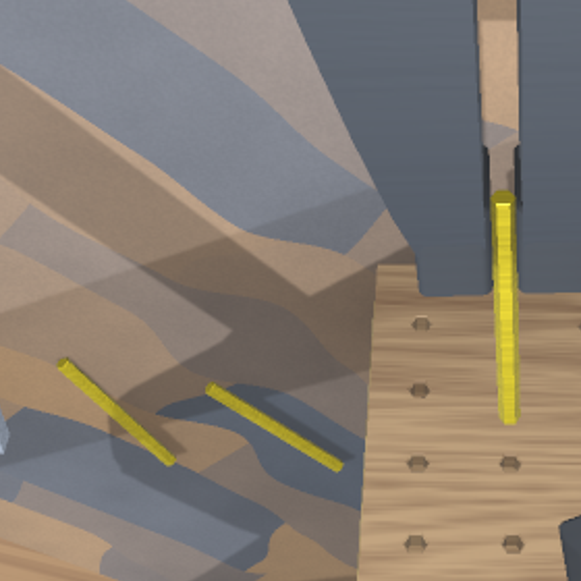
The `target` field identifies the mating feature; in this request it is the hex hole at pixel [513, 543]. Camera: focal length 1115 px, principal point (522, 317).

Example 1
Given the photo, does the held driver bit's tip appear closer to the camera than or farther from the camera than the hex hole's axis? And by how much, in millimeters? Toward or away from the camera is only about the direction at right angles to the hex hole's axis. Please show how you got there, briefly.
Tip at (509, 417), hex hole at (513, 543)
Gap along the axis ≈ 29.0 mm
Pushed straight in, it lands at (497, 513)
Its miss has a component of 26.9 px farther from the camera
Scale that way ≈ 5.31 px/mm
Offset = 26.9 / 5.31 = 5.1 mm
=> 5.1 mm farther

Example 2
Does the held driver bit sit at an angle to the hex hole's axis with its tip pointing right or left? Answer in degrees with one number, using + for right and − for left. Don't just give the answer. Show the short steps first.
Tip at (509, 417)
30 mm back along its center line: (505, 274)
If it were straight, that would be at (525, 286)
The difference has a component of 21.9 px left
At about 7.75 px/mm, that's 21.9 / 7.75 = 2.8 mm
Its rear end leans asin(2.8 / 30) = 5° that way, so its tip points right
=> 5

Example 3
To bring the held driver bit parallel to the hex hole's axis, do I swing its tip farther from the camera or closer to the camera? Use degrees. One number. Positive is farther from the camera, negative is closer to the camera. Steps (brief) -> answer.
Tip at (509, 417)
30 mm back along its center line: (505, 274)
If it were straight, that would be at (525, 286)
The difference has a component of 9.6 px farther from the camera
At about 5.81 px/mm, that's 9.6 / 5.81 = 1.7 mm
Its rear end leans asin(1.7 / 30) = 3° that way, so its tip points closer to the camera
=> 3

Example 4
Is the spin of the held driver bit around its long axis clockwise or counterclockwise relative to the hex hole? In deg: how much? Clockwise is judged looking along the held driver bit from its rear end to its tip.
Can't tell exactly from this view: somewhere between 7° clockwise and 22° counterclockwise. I'd look again from closer, or from another side.
